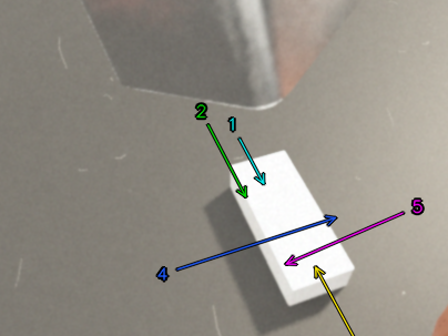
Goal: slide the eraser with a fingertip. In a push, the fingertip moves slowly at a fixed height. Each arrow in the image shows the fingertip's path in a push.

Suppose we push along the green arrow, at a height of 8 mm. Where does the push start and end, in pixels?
From [208, 124] to [245, 196]

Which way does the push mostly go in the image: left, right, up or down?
down

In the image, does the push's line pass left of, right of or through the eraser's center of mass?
Left of it

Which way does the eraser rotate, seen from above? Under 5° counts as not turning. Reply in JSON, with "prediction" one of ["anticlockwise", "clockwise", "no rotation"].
{"prediction": "anticlockwise"}
